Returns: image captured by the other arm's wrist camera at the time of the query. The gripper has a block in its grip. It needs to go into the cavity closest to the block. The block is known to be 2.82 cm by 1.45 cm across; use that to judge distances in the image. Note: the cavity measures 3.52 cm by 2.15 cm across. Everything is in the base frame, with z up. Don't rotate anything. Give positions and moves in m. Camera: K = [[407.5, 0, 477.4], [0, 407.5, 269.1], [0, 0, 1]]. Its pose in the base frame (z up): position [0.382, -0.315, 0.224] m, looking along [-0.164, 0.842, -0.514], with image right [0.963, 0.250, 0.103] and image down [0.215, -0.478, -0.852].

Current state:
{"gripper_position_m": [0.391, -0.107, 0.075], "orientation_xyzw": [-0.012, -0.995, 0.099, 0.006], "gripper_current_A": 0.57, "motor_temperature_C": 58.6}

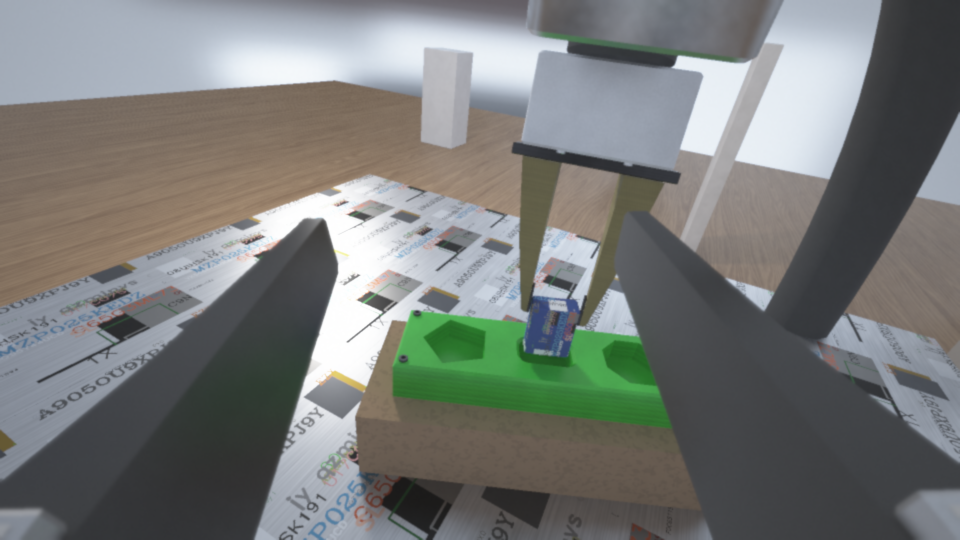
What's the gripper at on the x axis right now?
0.391 m
